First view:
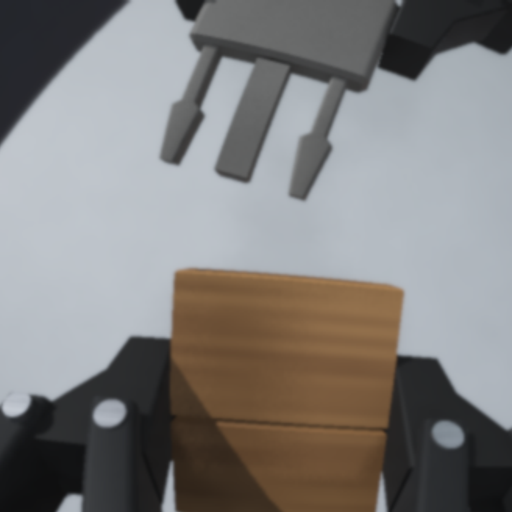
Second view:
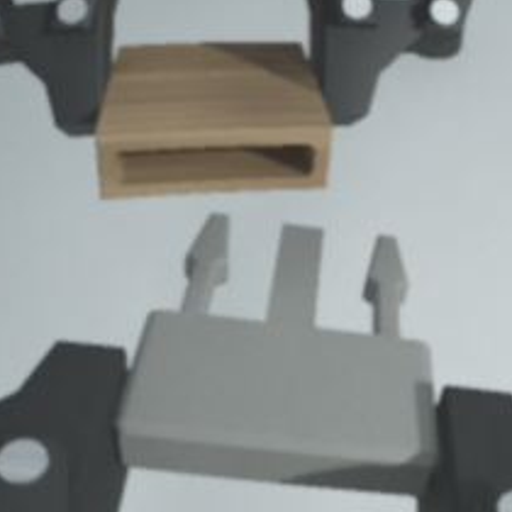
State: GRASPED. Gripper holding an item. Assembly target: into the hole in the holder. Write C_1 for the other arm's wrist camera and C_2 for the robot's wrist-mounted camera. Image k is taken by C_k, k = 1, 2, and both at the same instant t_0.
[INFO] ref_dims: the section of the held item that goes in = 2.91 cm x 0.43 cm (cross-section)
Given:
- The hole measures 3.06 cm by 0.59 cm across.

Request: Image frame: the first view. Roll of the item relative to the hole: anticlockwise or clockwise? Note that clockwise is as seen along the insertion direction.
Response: Clockwise

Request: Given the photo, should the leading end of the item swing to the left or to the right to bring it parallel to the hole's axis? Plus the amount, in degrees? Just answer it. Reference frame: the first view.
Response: Right, 12°

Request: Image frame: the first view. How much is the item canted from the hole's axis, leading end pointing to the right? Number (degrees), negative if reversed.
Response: -12

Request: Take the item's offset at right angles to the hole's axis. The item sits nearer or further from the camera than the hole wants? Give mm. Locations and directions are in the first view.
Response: Further, 4 mm.

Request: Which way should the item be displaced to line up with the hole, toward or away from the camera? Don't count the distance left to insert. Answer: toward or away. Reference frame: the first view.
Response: toward
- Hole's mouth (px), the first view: [289, 275]
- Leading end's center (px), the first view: [231, 178]
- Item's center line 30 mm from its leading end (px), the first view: [292, 26]
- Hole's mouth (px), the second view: [214, 163]
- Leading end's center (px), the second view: [302, 236]
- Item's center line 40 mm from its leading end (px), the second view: [274, 465]
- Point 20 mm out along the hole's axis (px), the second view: [219, 236]
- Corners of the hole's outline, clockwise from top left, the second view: [112, 152], [316, 143], [313, 177], [114, 186]
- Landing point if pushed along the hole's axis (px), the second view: [288, 181]
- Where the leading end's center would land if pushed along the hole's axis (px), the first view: [222, 269]

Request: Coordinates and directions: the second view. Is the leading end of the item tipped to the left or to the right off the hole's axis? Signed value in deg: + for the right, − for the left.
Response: 12

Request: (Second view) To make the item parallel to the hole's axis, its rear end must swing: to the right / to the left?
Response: Right

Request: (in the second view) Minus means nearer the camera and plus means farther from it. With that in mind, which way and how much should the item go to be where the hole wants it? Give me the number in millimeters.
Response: -5 mm

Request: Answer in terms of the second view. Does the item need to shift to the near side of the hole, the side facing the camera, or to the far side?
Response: near
